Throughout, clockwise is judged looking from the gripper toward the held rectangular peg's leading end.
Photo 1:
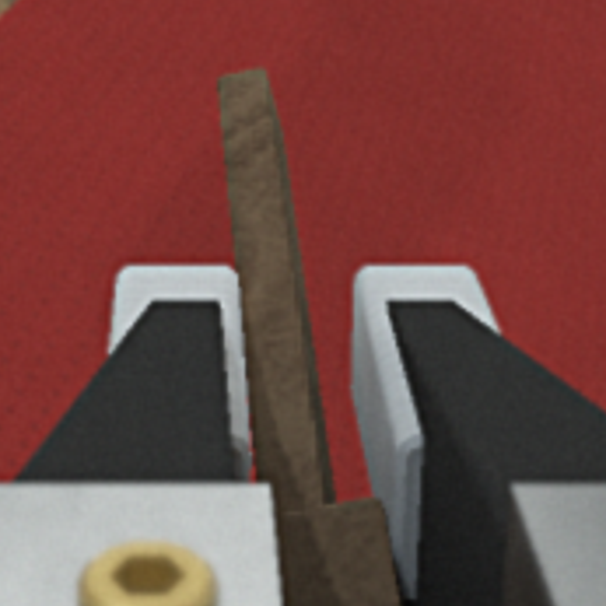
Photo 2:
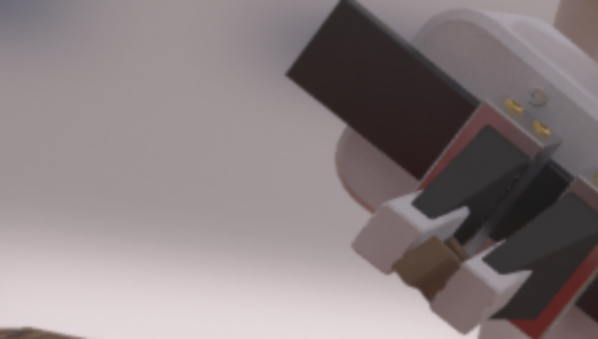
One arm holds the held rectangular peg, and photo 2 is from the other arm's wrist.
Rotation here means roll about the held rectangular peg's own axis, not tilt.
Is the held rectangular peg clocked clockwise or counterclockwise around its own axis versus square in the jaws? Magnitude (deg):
counterclockwise, 14 deg

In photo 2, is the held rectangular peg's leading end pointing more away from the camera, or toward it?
toward

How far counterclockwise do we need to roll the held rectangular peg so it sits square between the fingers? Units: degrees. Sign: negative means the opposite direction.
-14
